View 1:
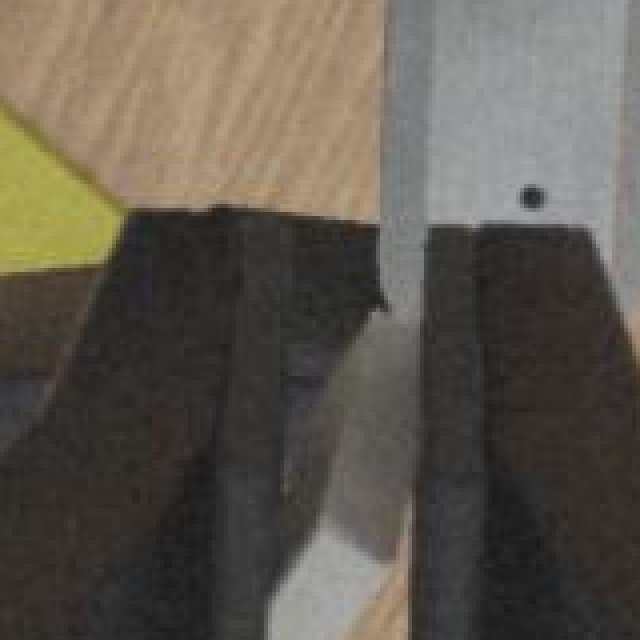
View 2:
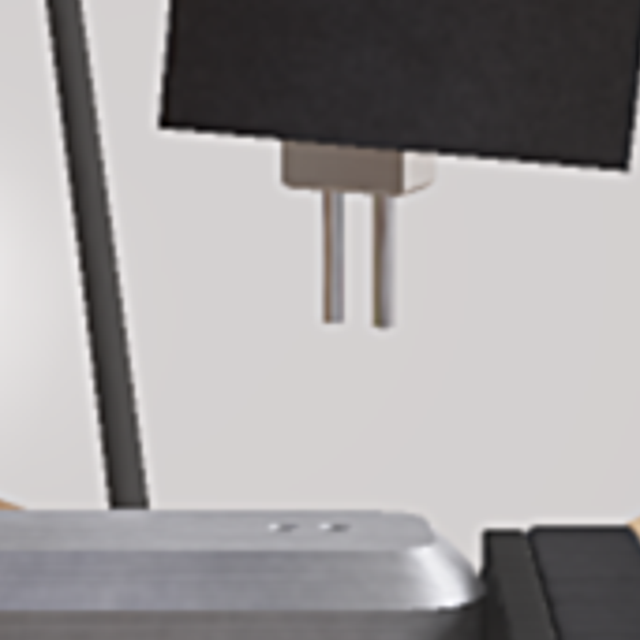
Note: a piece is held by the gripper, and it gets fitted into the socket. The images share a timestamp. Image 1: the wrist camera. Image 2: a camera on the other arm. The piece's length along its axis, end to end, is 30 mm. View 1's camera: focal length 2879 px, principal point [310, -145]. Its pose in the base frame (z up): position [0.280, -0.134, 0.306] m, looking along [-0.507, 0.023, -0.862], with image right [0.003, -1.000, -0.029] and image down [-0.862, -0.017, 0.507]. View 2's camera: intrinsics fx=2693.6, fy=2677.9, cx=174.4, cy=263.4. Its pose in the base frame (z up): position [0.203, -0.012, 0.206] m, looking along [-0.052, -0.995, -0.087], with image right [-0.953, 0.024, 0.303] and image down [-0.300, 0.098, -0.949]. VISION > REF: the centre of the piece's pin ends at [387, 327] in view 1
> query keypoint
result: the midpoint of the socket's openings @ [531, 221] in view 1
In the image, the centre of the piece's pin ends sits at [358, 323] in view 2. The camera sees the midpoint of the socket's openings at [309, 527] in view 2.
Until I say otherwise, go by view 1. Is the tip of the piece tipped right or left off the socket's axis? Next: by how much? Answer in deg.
5° right
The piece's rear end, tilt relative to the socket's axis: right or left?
left
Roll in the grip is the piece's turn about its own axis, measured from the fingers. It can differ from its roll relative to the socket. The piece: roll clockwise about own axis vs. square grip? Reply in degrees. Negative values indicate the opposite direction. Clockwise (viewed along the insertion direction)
29
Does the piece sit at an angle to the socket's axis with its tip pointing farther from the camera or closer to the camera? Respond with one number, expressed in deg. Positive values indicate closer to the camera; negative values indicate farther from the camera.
-1
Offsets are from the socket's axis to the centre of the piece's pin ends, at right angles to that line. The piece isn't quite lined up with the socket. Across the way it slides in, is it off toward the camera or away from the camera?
away
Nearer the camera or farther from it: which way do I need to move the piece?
Nearer the camera.
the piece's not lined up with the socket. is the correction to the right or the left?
to the right
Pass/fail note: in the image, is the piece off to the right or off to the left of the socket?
Off to the left
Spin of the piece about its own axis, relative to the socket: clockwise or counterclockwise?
clockwise
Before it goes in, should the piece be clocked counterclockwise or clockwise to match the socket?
counterclockwise
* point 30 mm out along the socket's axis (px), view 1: [564, 462]
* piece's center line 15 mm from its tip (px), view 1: [356, 449]
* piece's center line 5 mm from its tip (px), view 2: [358, 217]
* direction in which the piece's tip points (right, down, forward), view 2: [0.01, 0.98, 0.19]
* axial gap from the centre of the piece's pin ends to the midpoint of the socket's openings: 11.0 mm
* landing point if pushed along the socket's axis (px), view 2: [357, 558]
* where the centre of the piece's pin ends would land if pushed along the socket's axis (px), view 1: [387, 248]
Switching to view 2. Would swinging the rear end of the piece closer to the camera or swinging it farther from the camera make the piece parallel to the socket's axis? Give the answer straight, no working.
farther
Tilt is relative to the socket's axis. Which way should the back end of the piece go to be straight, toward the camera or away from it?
Away from the camera, by 5°.
